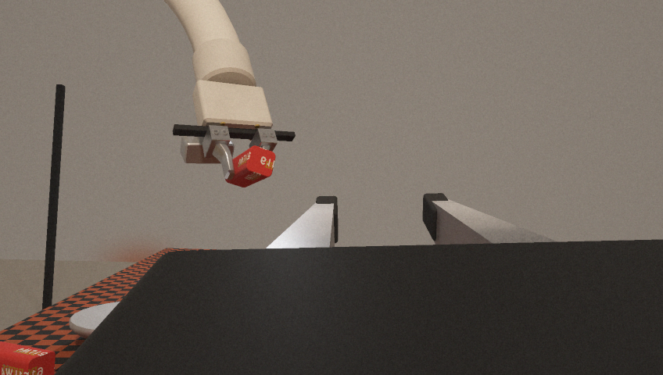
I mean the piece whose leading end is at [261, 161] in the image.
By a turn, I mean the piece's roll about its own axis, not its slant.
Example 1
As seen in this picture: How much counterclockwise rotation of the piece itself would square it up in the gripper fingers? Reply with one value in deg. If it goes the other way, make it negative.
18
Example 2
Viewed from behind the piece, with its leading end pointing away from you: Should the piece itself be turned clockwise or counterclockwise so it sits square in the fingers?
clockwise
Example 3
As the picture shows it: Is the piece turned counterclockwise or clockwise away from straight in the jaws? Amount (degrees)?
18° clockwise
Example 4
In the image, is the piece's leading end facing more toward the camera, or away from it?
toward
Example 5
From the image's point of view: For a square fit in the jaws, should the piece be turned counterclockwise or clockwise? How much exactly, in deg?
18° counterclockwise
